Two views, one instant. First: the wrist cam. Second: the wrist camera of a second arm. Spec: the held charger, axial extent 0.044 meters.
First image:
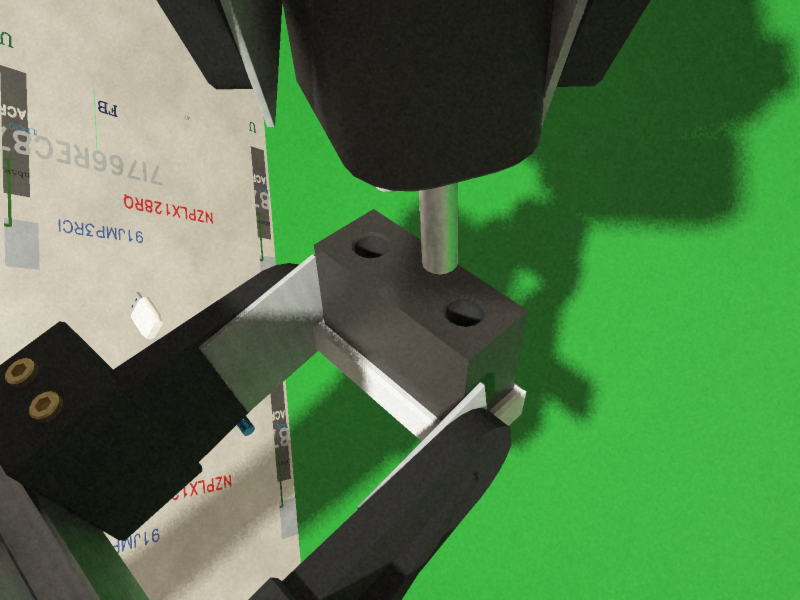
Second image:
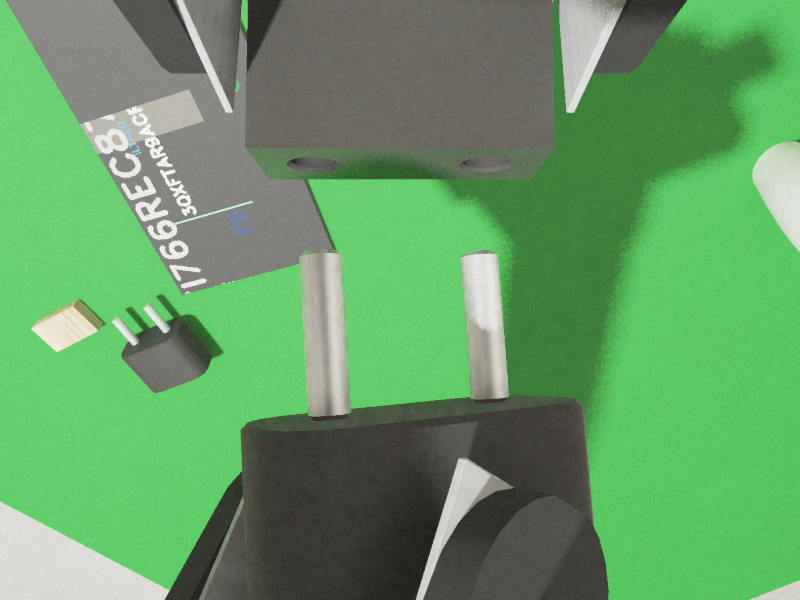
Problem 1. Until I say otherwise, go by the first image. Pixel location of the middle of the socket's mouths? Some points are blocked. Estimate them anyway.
(415, 276)
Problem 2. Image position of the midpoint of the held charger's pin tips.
(413, 222)
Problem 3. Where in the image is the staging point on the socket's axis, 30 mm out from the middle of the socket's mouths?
(417, 82)
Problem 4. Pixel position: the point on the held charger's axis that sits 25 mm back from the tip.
(402, 36)
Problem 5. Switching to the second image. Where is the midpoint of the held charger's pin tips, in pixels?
(404, 252)
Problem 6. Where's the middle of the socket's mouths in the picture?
(400, 165)
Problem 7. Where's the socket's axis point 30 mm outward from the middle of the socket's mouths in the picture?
(400, 440)
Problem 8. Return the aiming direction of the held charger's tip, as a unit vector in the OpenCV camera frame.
[-0.07, -0.99, 0.08]
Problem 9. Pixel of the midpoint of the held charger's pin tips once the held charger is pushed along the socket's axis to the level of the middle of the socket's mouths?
(403, 164)
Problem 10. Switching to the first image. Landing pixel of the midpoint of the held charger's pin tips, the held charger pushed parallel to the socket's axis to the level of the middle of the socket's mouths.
(412, 274)
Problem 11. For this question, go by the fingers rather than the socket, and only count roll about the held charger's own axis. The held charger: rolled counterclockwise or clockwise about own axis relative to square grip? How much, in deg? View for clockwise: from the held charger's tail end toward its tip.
Counterclockwise, 20 degrees
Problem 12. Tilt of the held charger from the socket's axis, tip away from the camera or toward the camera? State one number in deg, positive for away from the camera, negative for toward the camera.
-2
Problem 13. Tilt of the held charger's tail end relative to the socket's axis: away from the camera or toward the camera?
Away
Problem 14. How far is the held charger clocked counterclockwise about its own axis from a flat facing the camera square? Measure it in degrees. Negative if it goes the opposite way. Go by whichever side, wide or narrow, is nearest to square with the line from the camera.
19
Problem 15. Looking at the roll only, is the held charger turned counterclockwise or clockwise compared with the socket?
Clockwise
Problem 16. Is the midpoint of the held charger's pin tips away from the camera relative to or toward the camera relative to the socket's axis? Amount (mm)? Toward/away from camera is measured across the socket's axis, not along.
Away, 0.2 mm
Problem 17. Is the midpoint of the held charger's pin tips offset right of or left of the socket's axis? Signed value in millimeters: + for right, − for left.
-0.4
